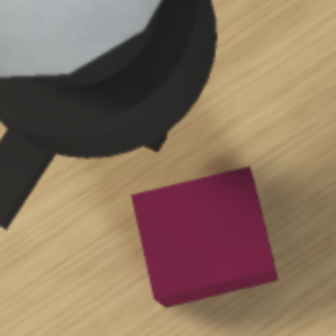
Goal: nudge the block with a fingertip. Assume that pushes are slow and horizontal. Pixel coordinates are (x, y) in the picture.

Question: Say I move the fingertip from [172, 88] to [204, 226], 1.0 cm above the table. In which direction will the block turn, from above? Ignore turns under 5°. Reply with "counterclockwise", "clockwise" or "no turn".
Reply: no turn

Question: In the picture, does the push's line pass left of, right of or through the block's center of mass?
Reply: Through it

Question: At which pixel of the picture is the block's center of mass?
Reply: [206, 238]

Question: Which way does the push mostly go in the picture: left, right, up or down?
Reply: down
